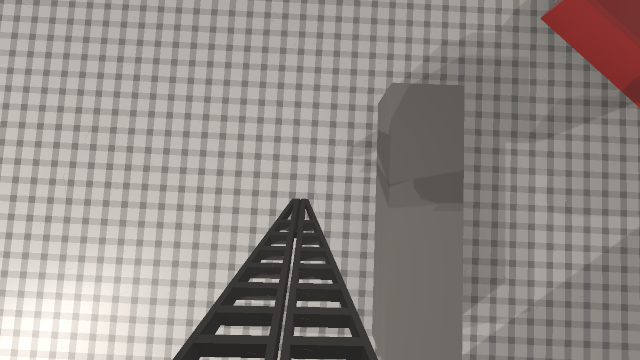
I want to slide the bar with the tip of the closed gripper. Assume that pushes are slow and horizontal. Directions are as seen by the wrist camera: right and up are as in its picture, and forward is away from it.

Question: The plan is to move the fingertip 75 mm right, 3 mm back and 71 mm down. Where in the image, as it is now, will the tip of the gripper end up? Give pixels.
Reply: (441, 338)

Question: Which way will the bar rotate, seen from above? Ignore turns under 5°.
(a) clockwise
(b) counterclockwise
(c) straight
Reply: b
